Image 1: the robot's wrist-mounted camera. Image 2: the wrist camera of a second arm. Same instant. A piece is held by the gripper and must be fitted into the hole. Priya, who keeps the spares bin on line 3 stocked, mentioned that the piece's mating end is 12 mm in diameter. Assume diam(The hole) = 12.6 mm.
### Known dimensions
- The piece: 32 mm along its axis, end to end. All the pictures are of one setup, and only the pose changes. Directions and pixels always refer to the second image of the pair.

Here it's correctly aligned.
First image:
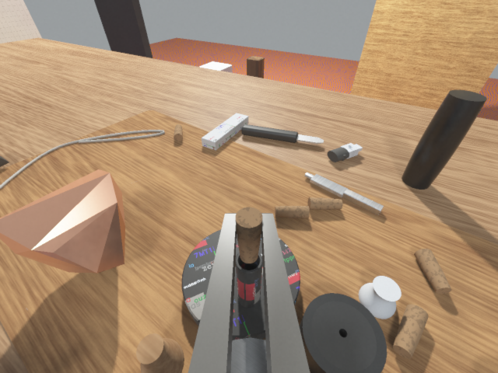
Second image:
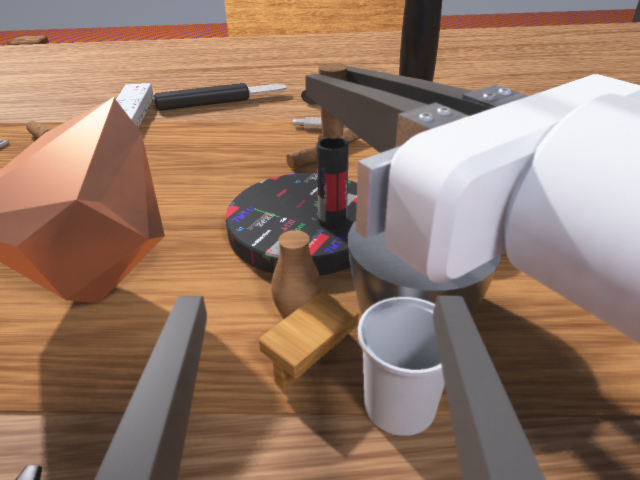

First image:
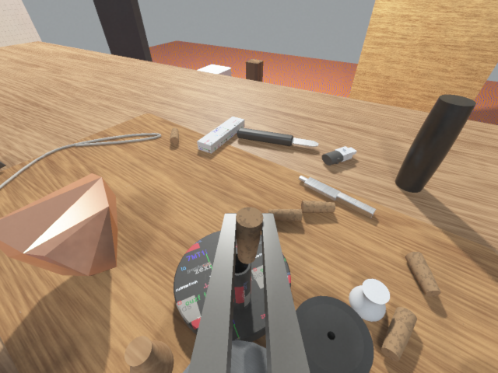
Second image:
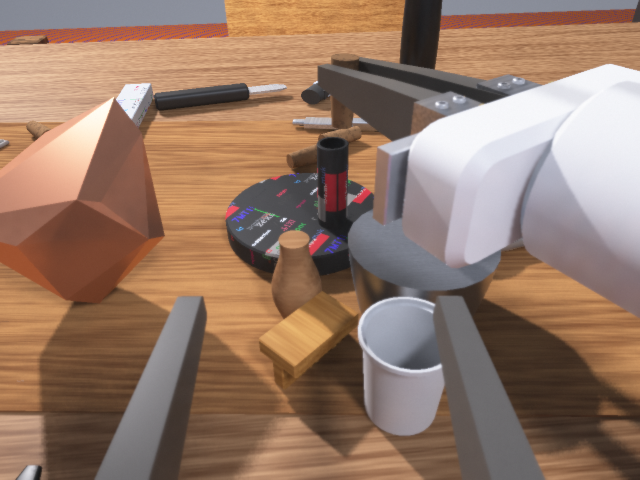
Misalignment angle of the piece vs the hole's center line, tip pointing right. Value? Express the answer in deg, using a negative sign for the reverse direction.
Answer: -2

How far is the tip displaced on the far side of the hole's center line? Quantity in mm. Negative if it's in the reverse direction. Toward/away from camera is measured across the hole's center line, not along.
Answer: 3.1

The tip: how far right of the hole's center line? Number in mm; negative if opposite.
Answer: 4.4
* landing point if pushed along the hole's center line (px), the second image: (341, 140)
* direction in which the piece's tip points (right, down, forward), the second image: [-0.02, 0.83, 0.56]

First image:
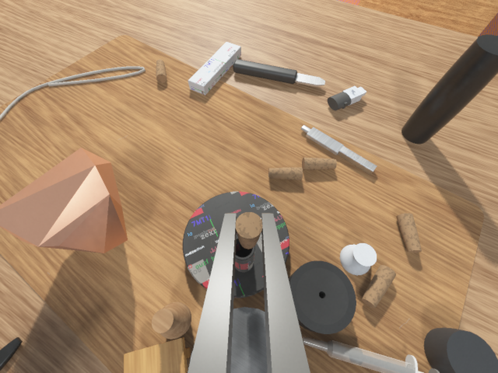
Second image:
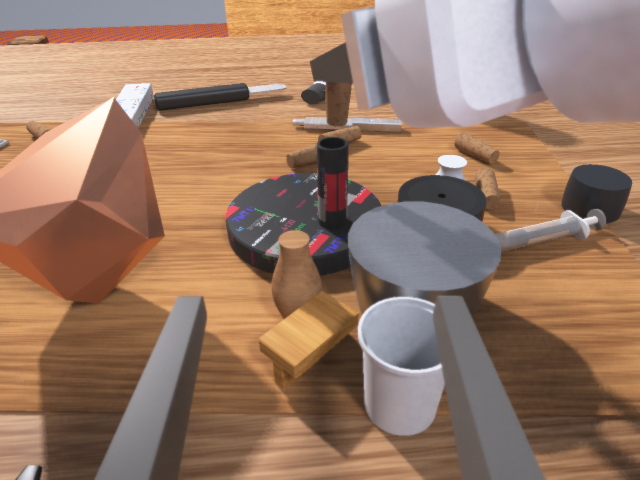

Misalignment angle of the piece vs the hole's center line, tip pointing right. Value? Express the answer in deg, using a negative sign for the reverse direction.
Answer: -2

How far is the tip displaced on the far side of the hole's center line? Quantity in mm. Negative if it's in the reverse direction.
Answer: 3.4

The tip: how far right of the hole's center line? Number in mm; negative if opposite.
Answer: 2.0
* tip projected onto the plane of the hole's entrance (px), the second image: (336, 140)
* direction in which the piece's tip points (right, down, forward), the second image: [-0.02, 0.78, 0.62]

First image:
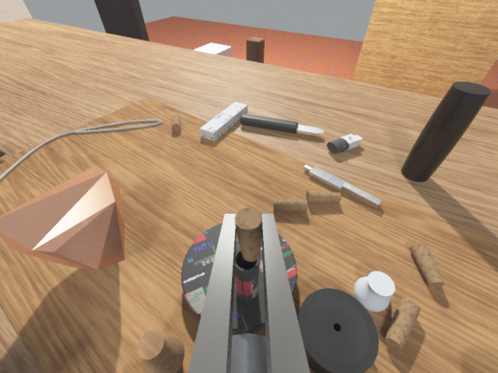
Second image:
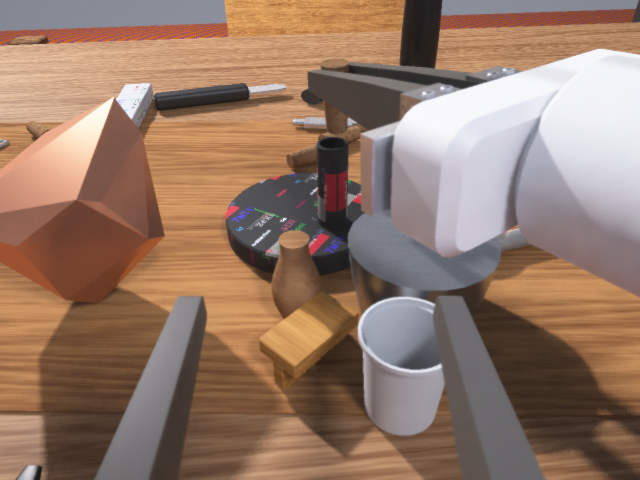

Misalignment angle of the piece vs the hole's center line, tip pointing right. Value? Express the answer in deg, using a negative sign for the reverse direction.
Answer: 2

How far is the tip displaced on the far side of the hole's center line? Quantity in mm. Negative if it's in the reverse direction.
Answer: 1.7

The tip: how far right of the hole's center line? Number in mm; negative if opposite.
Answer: 2.0
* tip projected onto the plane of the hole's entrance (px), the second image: (336, 141)
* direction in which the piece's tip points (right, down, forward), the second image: [0.05, 0.79, 0.60]
